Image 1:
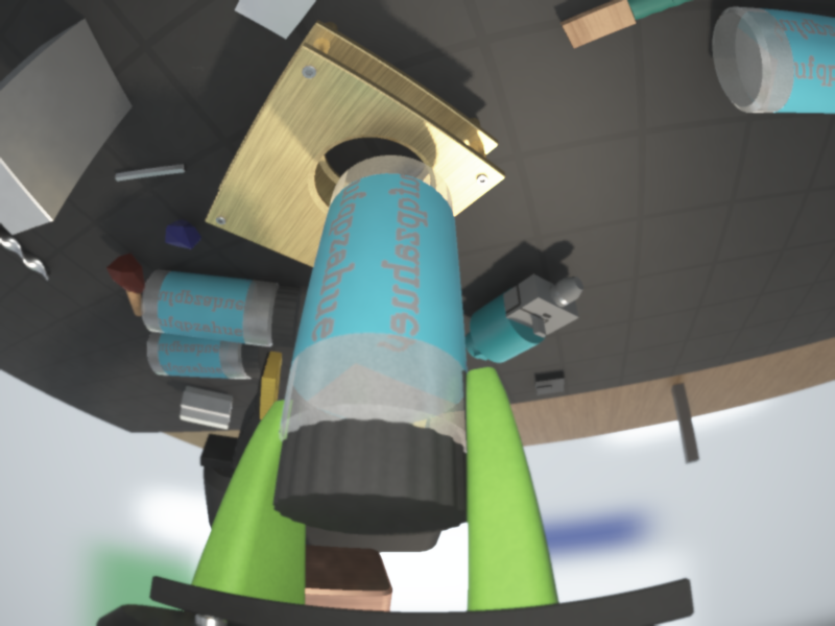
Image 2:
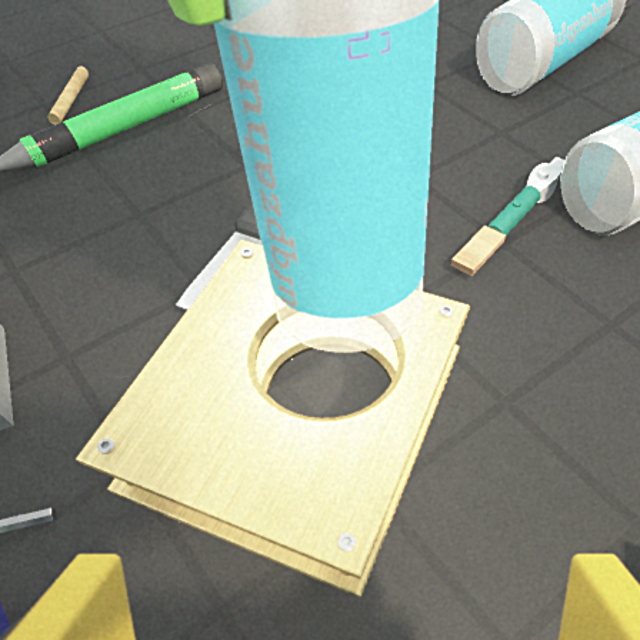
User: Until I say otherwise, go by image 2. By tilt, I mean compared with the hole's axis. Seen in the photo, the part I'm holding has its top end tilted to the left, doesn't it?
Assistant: Yes
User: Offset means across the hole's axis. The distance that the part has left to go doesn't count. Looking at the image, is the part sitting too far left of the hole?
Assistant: No
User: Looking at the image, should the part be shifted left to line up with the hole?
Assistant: Yes
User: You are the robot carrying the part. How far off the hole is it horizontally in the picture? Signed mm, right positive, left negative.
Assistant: +6.7 mm
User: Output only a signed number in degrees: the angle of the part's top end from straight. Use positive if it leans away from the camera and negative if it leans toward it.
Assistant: 8
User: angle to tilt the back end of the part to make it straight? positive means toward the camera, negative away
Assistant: +8°
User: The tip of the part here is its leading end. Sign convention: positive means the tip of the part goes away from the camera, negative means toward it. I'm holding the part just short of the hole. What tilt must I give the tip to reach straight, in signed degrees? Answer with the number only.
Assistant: 8
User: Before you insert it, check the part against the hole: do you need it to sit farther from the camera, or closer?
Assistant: Closer
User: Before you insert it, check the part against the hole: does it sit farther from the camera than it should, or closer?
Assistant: Farther
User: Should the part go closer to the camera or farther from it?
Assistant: Closer
